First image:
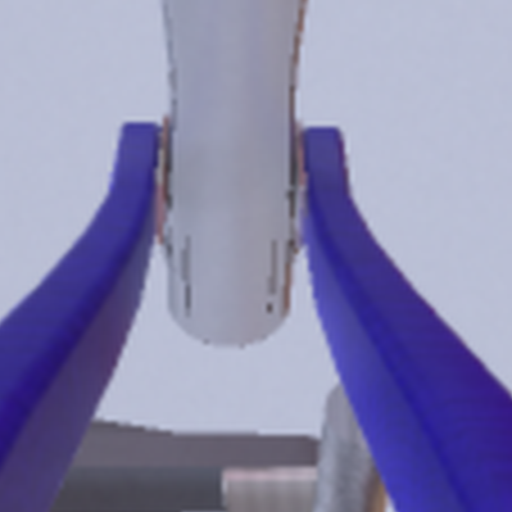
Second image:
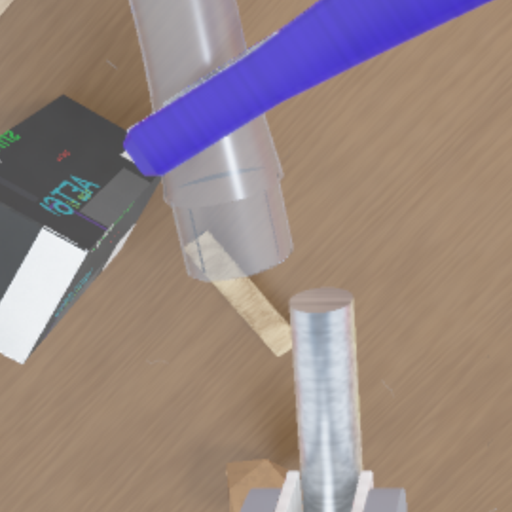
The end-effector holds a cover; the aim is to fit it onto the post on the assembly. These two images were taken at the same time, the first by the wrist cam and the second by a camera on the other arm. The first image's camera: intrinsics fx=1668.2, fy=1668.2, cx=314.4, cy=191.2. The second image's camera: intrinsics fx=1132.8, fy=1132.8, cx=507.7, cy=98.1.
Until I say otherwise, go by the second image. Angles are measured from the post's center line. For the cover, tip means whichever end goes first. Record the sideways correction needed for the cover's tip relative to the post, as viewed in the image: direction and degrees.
Left, 7°
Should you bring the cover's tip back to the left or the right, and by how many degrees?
The left, 7°
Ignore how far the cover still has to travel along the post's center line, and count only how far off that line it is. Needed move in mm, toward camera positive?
-13.2 mm
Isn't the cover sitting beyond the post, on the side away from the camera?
No
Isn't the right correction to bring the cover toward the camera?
No
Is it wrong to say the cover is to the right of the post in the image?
Yes
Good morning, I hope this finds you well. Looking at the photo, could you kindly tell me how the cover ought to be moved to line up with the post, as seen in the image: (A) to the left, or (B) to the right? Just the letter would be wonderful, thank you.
B
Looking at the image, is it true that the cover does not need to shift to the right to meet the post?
No
